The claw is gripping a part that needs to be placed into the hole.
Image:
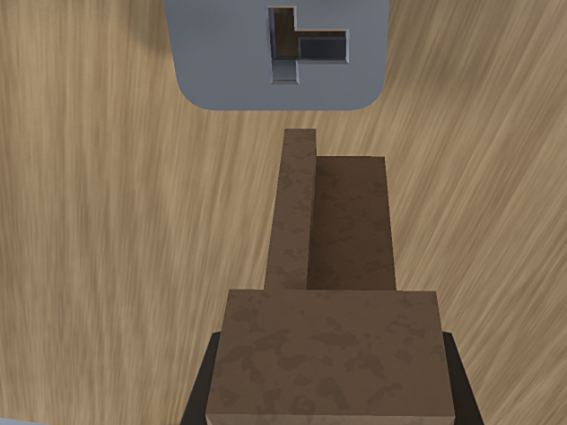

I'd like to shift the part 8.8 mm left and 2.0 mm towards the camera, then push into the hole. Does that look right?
Yes. It's already straight, so go ahead.
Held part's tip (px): (335, 171)
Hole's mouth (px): (308, 46)
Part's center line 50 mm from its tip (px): (333, 312)
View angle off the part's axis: 33°
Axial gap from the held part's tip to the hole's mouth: 70.3 mm
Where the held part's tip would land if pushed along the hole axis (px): (334, 53)
